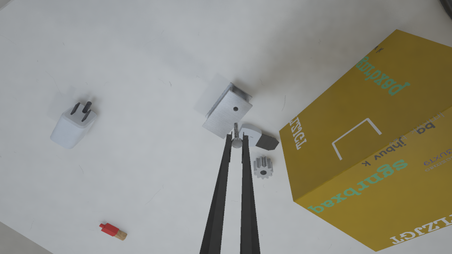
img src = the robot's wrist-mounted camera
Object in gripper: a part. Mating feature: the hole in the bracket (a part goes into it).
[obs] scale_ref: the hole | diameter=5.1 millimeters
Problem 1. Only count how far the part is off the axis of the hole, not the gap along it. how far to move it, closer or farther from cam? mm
closer, 4 mm

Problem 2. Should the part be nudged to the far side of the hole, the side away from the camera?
No

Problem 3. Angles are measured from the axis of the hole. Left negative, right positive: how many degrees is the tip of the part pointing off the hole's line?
-5°
